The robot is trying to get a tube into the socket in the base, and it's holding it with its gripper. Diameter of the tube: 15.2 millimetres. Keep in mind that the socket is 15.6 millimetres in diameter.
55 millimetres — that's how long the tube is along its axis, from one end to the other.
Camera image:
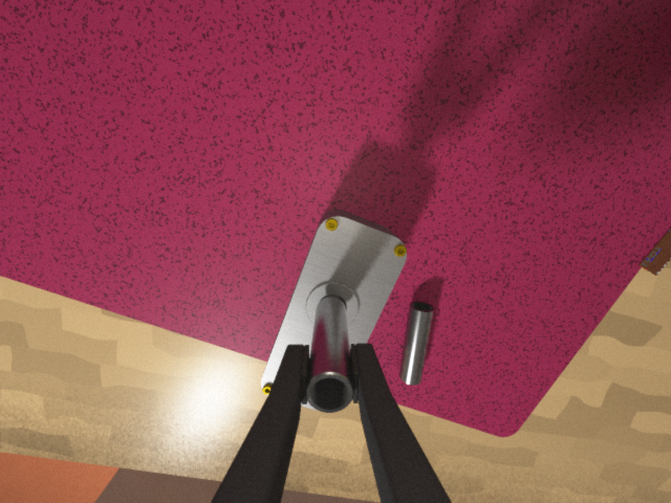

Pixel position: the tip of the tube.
(330, 310)

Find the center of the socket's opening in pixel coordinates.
(332, 307)

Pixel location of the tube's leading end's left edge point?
(316, 310)

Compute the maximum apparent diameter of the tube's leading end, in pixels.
30

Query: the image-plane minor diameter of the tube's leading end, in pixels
27

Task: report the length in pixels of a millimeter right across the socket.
1.9

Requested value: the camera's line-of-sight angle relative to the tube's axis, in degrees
27

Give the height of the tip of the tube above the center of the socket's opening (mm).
6.7

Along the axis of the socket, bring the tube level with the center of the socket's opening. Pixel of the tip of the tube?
(330, 304)

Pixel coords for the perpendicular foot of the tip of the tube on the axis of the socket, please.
(332, 313)

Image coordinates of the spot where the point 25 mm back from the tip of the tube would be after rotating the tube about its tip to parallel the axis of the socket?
(331, 339)

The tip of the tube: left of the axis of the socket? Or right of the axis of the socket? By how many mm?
0.8 mm left

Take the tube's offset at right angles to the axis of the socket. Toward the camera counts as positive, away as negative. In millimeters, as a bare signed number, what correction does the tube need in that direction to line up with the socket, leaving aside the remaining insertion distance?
-1.8

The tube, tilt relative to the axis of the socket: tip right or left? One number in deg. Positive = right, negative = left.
1
